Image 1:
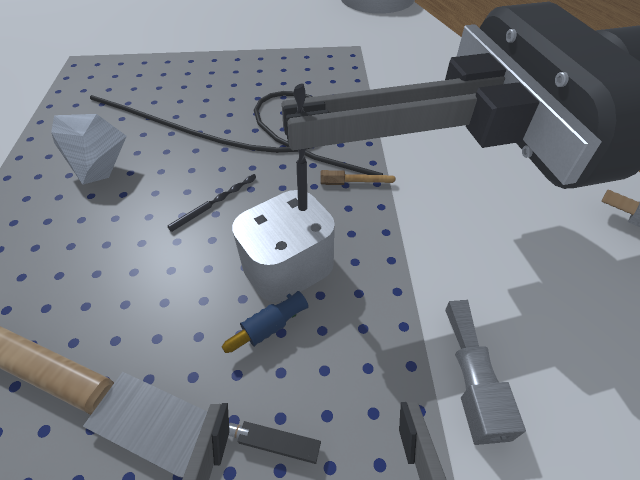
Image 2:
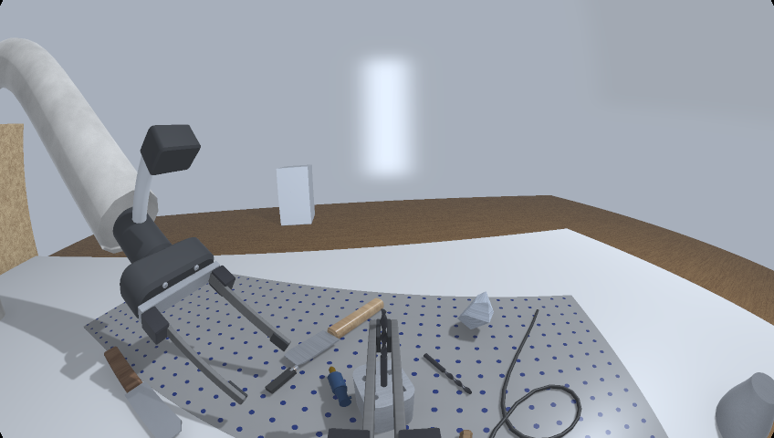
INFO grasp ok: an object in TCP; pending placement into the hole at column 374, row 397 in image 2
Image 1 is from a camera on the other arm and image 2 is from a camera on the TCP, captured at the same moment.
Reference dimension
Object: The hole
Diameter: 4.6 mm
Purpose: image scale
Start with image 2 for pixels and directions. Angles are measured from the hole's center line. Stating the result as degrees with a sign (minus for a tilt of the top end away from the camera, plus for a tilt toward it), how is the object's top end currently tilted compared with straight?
+2°
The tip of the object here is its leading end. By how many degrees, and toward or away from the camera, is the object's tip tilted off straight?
2 degrees, away from the camera.
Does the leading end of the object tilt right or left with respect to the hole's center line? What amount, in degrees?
1 deg left
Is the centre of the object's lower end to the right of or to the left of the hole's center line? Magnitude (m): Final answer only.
0.0063 m right
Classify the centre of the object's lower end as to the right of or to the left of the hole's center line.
Right
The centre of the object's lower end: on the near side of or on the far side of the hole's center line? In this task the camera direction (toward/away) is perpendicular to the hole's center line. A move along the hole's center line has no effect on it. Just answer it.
Far side
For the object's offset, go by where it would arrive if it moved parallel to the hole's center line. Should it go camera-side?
Yes.
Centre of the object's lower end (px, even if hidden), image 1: (302, 208)
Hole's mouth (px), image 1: (315, 227)
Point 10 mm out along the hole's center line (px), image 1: (315, 212)
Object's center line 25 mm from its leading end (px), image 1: (301, 164)
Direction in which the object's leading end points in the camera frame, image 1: [-0.01, 0.64, 0.77]
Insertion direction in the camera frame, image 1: [0.01, 0.62, 0.78]
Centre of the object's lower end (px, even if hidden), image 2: (383, 385)
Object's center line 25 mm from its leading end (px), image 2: (383, 358)
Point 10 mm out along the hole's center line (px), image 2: (373, 387)
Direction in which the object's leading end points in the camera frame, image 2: [0.00, 0.96, 0.26]
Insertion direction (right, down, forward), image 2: [0.02, 0.97, 0.24]
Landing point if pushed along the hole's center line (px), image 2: (384, 392)
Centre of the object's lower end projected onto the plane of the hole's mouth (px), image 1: (303, 219)
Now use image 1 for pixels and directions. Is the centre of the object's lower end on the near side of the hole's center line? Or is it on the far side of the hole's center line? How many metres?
0.0052 m to the far side
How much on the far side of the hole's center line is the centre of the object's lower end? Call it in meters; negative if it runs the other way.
0.0052
